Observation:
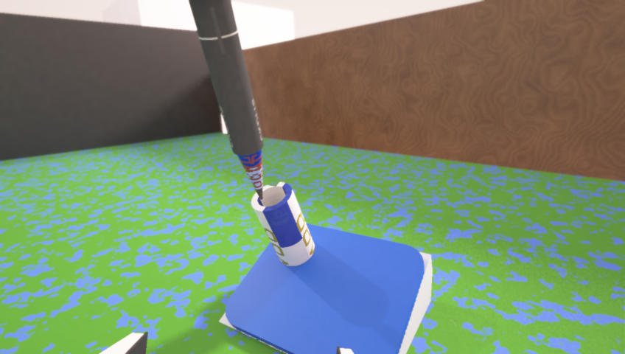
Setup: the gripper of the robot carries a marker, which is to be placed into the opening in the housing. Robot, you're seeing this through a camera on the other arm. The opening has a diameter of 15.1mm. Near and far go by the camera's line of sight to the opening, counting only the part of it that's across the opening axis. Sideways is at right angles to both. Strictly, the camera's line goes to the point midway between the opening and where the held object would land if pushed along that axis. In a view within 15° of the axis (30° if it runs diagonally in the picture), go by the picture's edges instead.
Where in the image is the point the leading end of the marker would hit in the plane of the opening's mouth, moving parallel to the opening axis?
(262, 200)

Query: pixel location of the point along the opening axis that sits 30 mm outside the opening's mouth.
(248, 145)

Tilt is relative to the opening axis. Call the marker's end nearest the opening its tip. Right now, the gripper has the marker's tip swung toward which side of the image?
Left

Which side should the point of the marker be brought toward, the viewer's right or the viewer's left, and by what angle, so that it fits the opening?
The viewer's right, 8.7°

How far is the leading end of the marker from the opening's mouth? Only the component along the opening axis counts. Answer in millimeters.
1.2 mm

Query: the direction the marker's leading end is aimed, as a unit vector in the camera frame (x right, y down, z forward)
[0.11, 0.80, 0.59]

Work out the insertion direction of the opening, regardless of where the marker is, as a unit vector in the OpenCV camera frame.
[0.27, 0.77, 0.58]

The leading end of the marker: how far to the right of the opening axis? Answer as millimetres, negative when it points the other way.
-5.0

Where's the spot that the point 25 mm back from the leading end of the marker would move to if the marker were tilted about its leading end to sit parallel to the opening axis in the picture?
(241, 157)

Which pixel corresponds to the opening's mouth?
(271, 196)

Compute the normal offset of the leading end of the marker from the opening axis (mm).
5.0
